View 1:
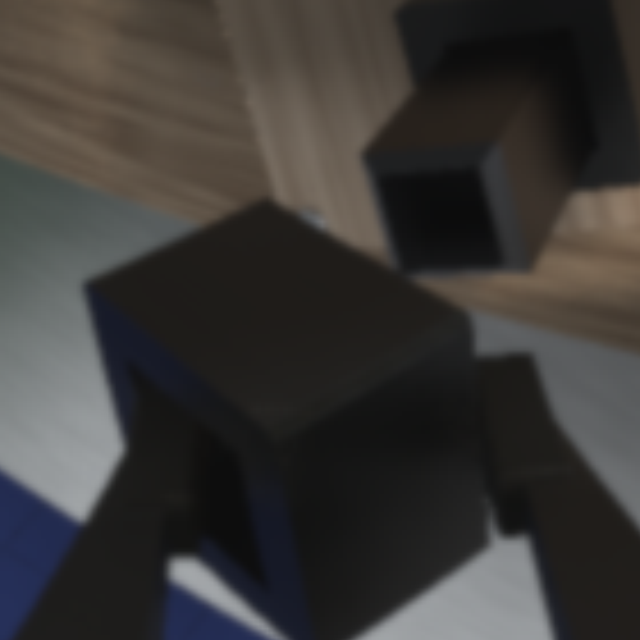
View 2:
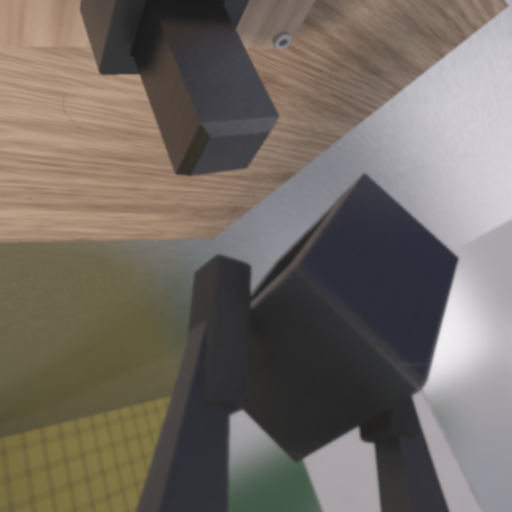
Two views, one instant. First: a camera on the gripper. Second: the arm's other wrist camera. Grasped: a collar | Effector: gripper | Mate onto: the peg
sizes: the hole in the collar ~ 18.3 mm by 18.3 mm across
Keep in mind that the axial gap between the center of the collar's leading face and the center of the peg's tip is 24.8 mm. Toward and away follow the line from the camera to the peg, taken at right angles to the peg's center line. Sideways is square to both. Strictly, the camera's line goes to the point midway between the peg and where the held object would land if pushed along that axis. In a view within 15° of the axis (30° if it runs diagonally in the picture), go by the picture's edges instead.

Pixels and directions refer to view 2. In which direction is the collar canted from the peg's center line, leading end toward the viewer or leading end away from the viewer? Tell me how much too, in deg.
toward, 18°
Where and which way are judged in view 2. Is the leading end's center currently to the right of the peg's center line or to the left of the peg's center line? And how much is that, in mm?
right, 1.3 mm
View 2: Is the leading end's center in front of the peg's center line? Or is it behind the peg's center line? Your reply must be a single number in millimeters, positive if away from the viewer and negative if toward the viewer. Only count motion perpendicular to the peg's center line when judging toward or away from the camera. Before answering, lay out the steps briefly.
View 2: leading end at (284, 262), peg at (230, 154)
View 1: leading end at (376, 372), peg at (439, 222)
Let g be the gap along the axis, d the offset away from view 2's camera, and s the offset to the right in view 2
s ≈ 1.3 mm
In view 2 it looks 20.3 mm out along the axis: 0.89 g + 0.46 d = 20.3
In view 1 it looks 3.2 mm across the axis (right is positive): -0.97 d - 0.25 s = 3.2
Solving: g = 24.7 mm, d = -3.6 mm
So: -3.6
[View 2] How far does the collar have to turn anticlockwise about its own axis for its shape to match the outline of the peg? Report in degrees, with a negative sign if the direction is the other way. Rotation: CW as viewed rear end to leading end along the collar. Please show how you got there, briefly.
Across its leading end, its midline runs from (240, 305) to (337, 209)
Matched to the peg, that would run from (249, 294) to (329, 220)
So it's rolled about 12° clockwise
So: 12
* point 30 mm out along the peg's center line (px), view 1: (337, 371)
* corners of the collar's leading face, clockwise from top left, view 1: (263, 190), (475, 312), (493, 552), (301, 417)
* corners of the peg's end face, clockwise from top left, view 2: (210, 137), (271, 131), (246, 168), (190, 176)
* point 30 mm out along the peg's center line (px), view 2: (291, 298)
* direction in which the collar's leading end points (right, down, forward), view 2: [-0.73, -0.67, 0.11]
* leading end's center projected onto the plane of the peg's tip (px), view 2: (232, 143)
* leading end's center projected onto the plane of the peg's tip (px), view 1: (454, 250)
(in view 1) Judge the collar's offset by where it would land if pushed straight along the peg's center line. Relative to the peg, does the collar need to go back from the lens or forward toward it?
Forward toward the lens, 2.2 mm.
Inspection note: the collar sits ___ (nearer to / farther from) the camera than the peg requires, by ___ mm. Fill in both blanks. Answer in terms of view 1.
Farther from, 2.2 mm
